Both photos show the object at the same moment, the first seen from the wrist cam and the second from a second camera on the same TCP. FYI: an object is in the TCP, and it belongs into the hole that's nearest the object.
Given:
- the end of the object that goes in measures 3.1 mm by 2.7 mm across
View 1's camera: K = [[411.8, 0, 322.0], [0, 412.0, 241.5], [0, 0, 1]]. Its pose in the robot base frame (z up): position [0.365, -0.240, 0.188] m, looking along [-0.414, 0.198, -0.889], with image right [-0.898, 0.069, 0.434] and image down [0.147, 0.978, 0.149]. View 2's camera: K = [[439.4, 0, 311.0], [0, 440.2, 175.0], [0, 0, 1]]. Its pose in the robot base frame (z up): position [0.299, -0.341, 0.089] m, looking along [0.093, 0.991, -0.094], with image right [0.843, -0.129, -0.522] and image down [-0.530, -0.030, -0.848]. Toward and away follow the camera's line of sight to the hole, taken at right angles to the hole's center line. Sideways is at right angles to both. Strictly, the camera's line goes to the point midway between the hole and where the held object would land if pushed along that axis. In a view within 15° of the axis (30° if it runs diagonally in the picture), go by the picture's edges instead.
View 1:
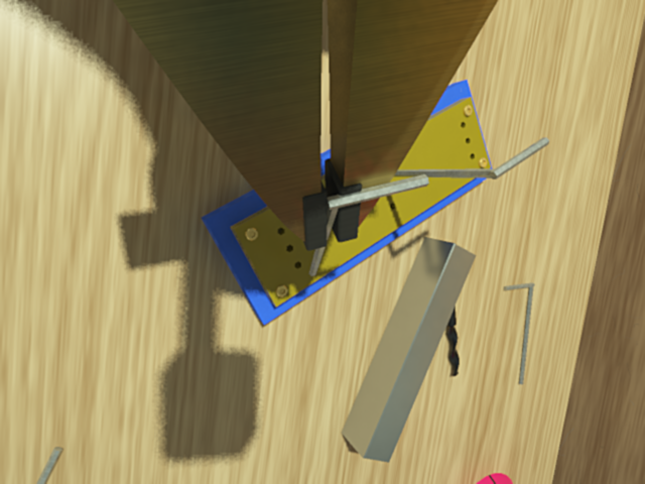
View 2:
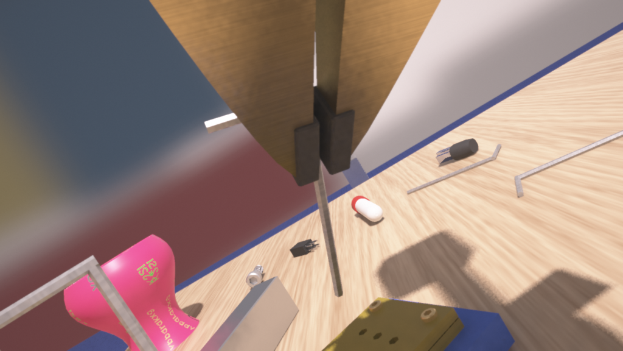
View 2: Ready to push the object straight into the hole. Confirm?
Not yet. Swing the object's back end 15° to the left and 30° further from the camera, pivoting on its tip. Turn it 17° anticlockwise, as seen from its back end. Then push it straight in.
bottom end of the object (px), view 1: (312, 272)
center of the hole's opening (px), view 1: (298, 265)
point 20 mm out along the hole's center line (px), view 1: (316, 274)
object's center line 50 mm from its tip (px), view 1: (324, 232)
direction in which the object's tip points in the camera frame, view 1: [-0.10, 0.31, 0.94]
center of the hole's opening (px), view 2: (362, 332)
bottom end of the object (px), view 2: (339, 294)
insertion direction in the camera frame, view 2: [0.52, 0.85, 0.09]
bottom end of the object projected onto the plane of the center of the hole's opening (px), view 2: (362, 332)
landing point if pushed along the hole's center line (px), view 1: (298, 265)
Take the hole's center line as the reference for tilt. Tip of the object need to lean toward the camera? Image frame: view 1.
Yes
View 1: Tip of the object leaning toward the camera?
No
